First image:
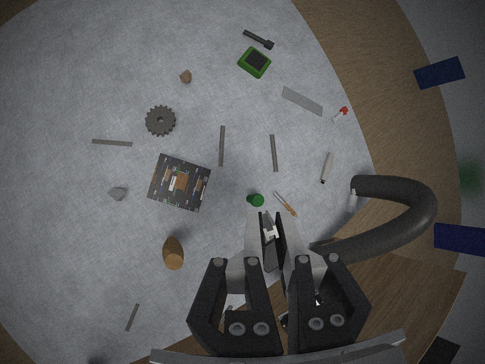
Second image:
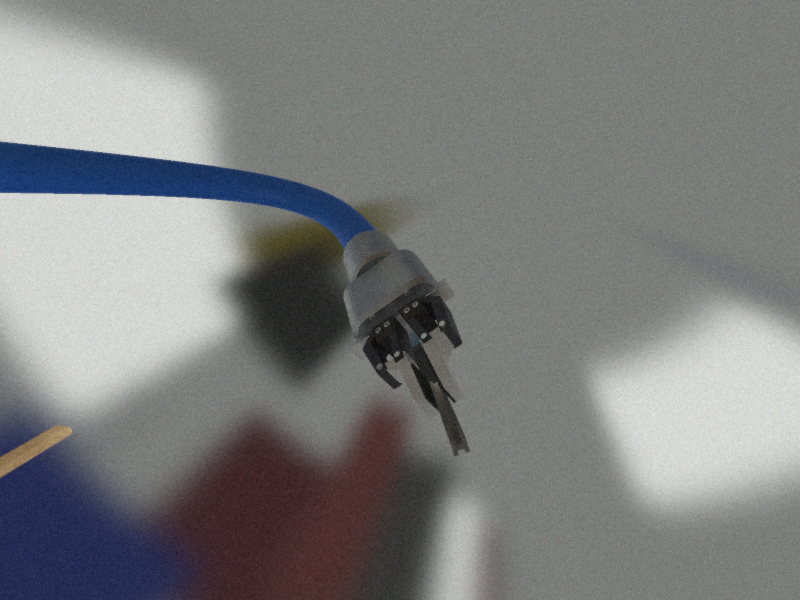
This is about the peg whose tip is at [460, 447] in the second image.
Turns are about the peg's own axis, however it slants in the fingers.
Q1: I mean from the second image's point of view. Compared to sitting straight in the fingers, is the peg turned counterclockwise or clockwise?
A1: clockwise
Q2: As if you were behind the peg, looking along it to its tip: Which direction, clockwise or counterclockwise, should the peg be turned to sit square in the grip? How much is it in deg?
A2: clockwise, 18°
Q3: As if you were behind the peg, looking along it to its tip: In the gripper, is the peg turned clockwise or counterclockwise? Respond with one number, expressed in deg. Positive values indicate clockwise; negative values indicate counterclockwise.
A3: -18
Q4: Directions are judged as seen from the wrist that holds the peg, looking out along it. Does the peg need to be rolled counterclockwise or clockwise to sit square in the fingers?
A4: clockwise
